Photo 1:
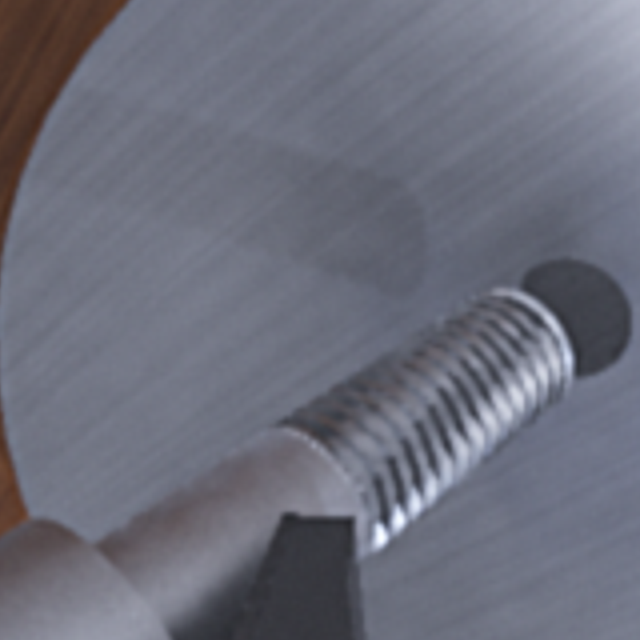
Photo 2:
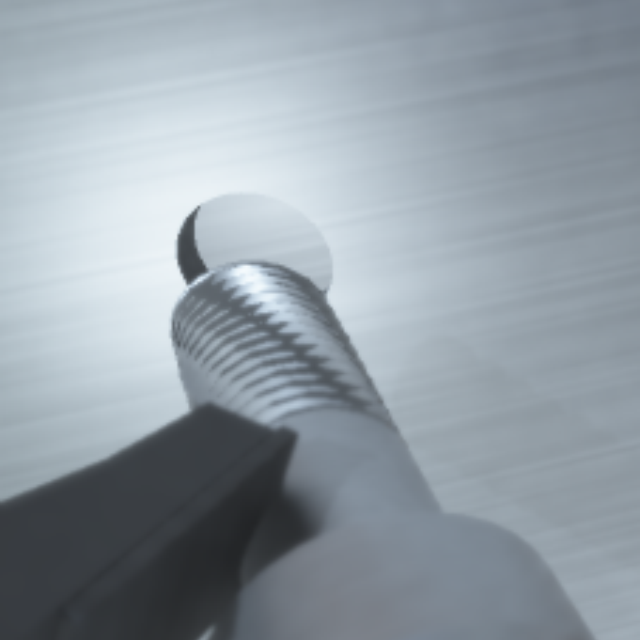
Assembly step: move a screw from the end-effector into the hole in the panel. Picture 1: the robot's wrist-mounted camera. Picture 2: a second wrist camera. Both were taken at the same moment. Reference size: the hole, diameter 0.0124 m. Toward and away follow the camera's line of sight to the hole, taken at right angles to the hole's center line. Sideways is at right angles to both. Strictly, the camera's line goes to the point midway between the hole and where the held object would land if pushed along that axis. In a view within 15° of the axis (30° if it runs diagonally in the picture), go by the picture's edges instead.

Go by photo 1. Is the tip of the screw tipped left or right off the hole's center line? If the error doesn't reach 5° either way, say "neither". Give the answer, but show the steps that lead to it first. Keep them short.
Tip at (518, 348)
30 mm back along its center line: (276, 522)
If it were straight, that would be at (404, 526)
The difference has a component of 117.8 px left
At about 14.99 px/mm, that's 117.8 / 14.99 = 7.9 mm
Its tail end leans asin(7.9 / 30) = 15° that way, so its tip points right
Answer: right
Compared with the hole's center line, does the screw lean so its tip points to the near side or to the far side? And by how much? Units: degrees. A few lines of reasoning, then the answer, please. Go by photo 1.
Tip at (518, 348)
30 mm back along its center line: (276, 522)
If it were straight, that would be at (404, 526)
The difference has a component of 82.5 px to the far side
At about 11.61 px/mm, that's 82.5 / 11.61 = 7.1 mm
Its tail end leans asin(7.1 / 30) = 14° that way, so its tip points to the near side
Answer: 14° to the near side
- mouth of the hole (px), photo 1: (569, 319)
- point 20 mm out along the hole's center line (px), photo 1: (519, 407)
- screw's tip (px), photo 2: (253, 325)
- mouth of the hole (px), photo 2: (255, 261)
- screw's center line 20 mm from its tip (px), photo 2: (301, 440)
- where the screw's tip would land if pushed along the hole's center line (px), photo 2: (282, 281)
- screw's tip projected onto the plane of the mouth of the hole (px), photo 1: (544, 307)
